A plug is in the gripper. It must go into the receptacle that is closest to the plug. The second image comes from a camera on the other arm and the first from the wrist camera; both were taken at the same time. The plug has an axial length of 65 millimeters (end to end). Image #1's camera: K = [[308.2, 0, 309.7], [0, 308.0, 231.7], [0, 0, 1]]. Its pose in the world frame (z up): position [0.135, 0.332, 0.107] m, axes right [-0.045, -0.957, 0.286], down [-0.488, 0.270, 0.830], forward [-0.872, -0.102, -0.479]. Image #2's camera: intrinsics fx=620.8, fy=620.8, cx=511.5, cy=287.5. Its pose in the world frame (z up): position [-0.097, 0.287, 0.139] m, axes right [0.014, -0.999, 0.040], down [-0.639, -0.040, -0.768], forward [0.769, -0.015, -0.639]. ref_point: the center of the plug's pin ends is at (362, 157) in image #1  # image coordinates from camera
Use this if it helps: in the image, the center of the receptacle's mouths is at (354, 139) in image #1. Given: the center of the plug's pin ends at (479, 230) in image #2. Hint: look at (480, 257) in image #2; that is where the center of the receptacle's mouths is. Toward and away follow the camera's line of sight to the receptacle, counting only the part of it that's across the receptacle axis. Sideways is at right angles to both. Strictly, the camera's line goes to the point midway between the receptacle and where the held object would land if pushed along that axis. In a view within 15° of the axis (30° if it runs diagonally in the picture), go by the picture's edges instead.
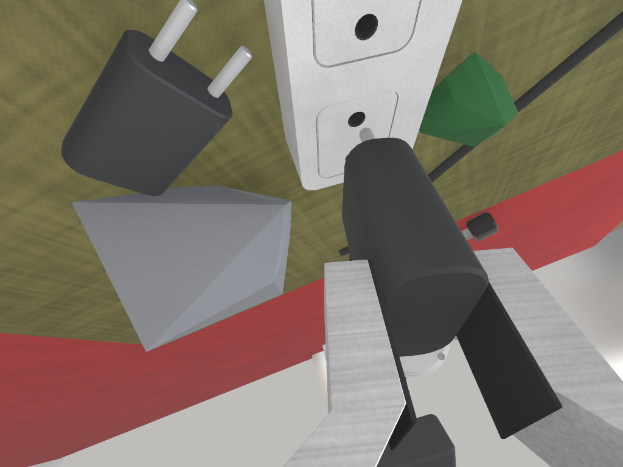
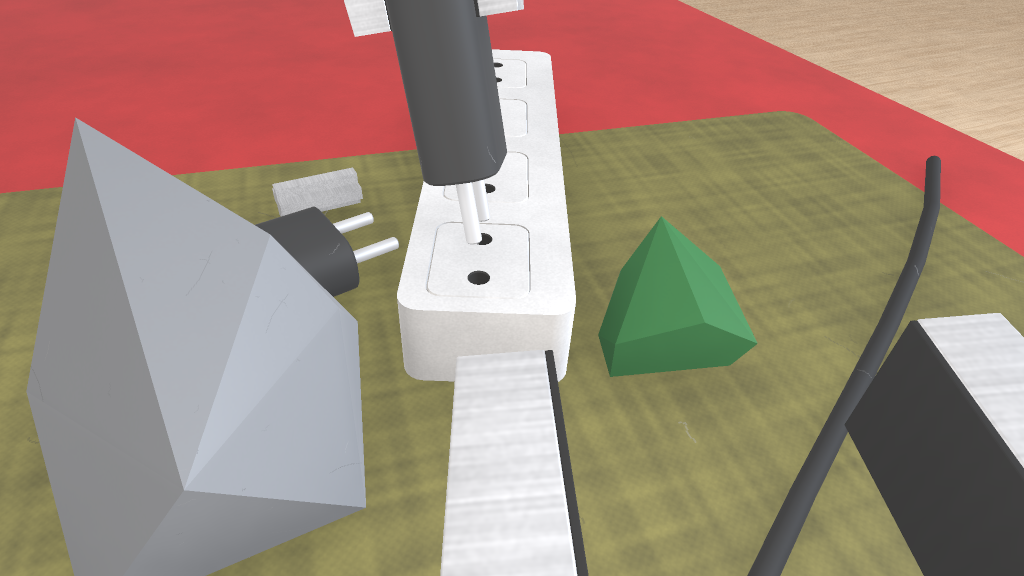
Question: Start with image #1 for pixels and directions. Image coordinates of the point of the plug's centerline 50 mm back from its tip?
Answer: (403, 266)

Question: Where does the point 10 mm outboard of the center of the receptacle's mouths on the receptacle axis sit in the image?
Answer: (364, 159)

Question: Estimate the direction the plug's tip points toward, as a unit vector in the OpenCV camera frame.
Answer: [-0.08, -0.71, 0.70]

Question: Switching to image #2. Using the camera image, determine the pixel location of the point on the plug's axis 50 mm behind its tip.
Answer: (446, 45)

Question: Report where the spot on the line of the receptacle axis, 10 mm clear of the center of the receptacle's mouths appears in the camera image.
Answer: (480, 229)

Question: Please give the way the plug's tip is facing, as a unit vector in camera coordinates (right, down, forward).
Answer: [0.15, 0.90, 0.40]

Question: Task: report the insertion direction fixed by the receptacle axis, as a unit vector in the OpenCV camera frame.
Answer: [-0.04, 0.77, 0.64]

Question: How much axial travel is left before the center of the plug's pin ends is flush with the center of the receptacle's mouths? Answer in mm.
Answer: 9.4 mm

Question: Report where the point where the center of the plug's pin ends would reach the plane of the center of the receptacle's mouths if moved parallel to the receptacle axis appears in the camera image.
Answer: (479, 256)

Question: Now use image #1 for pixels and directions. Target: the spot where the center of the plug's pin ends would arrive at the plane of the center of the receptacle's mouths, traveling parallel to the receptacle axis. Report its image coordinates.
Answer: (353, 139)

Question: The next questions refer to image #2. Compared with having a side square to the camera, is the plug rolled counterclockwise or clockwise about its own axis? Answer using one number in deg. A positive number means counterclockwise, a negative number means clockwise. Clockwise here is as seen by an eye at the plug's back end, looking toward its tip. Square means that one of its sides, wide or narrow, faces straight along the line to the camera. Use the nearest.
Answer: -11

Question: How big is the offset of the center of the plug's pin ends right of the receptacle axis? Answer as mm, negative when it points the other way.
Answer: -0.4

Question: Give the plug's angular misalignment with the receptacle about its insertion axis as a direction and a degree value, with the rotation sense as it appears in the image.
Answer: clockwise 4 deg

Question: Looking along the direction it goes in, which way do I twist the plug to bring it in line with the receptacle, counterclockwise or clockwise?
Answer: Twist it 4° counterclockwise.

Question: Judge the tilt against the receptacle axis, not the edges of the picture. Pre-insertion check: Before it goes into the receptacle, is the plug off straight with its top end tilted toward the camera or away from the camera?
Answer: Its top end is tilted 16° away from the camera.

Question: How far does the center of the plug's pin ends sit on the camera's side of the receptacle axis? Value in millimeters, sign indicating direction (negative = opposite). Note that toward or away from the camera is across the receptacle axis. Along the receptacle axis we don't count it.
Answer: -0.4

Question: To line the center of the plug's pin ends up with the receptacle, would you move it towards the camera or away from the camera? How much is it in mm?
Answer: towards, 0.4 mm

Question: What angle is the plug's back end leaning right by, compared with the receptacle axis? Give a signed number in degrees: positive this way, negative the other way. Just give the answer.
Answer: -10

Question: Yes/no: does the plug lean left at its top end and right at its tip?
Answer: yes
